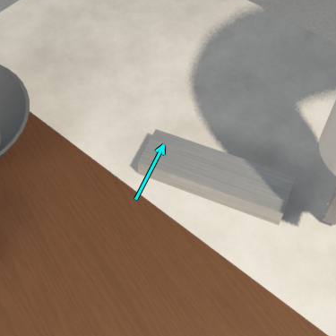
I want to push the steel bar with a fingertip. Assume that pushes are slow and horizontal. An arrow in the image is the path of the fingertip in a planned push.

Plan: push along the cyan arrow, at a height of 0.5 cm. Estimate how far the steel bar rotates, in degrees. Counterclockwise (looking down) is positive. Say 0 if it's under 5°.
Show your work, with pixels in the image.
The push goes from [136, 198] to [163, 145].
In the image, it goes mostly up.
The center of mass is at [214, 175].
The push's line passes left of the center of mass.
Pushing up, left of the center of mass, turns it clockwise.
Answer: -27
